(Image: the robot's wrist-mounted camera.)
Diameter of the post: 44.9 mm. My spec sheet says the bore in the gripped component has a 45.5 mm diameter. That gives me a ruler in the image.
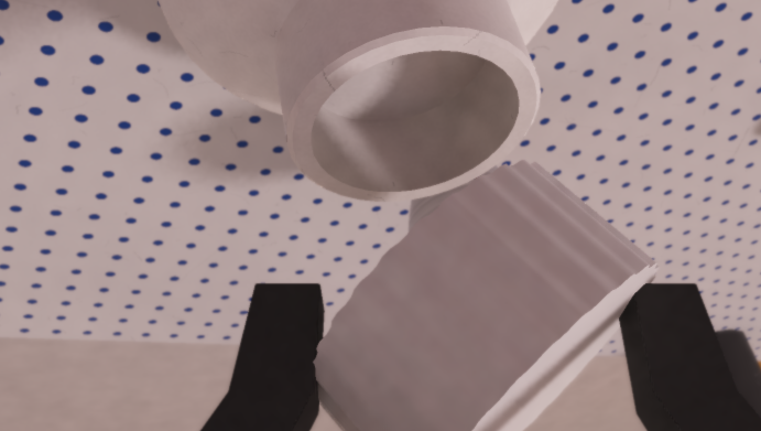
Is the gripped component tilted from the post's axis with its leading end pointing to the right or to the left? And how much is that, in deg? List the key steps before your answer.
Leading end at (433, 285)
20 mm back along its center line: (525, 377)
If it were straight, that would be at (464, 406)
The difference has a component of 67.7 px to the right
At about 6.87 px/mm, that's 67.7 / 6.87 = 9.9 mm
Its rear end leans asin(9.9 / 20) = 30° that way, so its leading end points to the left
So: 30° left
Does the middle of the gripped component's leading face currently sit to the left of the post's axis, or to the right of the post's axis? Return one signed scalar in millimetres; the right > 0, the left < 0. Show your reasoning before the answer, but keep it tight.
Leading end at (433, 285), post at (416, 128)
Gap along the axis ≈ 28.4 mm
Pushed straight on, it lands at (398, 147)
Its miss has a component of 22.4 px to the left
Scale that way ≈ 5.69 px/mm
Offset = 22.4 / 5.69 = 3.9 mm
So: -3.9
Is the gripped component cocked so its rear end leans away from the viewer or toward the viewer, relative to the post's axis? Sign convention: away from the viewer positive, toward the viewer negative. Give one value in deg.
8
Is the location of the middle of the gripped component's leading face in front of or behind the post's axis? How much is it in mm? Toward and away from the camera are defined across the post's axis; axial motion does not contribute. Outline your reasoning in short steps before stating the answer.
Leading end at (433, 285), post at (416, 128)
Gap along the axis ≈ 28.4 mm
Pushed straight on, it lands at (398, 147)
Its miss has a component of 13.1 px away from the viewer
Scale that way ≈ 3.51 px/mm
Offset = 13.1 / 3.51 = 3.7 mm
So: 3.7 mm behind
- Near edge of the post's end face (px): (395, 42)
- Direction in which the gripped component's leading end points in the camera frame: [-0.66, -0.64, 0.39]
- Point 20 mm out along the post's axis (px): (442, 223)
